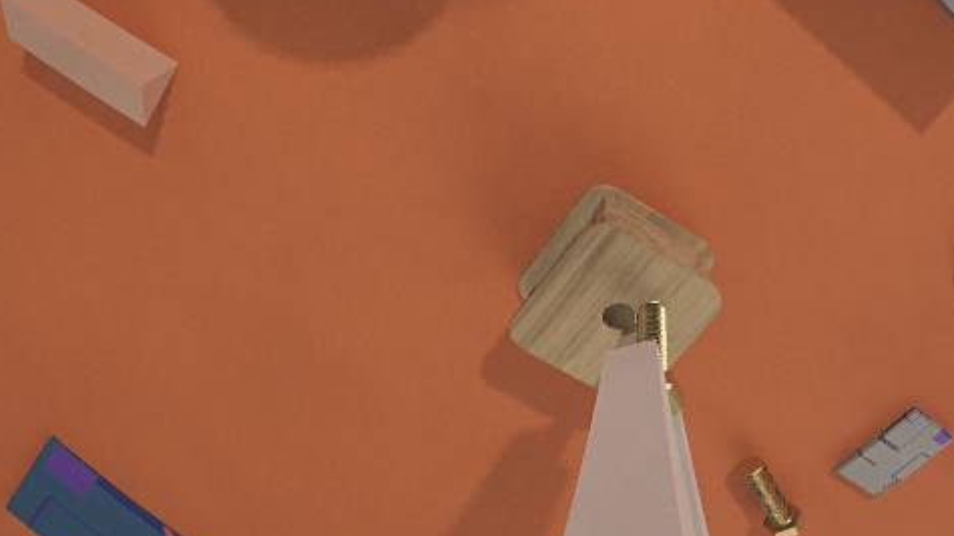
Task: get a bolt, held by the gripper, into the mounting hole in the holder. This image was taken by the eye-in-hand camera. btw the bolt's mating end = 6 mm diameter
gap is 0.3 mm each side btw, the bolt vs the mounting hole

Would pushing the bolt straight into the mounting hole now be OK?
No. Shift the bolt 6.2 mm left and 2.2 mm away from the camera. Then slide it straight in.
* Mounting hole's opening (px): (619, 319)
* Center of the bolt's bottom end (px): (651, 312)
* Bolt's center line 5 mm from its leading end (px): (651, 327)
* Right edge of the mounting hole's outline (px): (636, 319)
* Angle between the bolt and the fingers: 3°
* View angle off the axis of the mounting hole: 35°
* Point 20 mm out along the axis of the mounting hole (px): (618, 384)
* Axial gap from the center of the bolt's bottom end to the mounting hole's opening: 1.1 mm
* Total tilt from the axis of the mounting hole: 2°
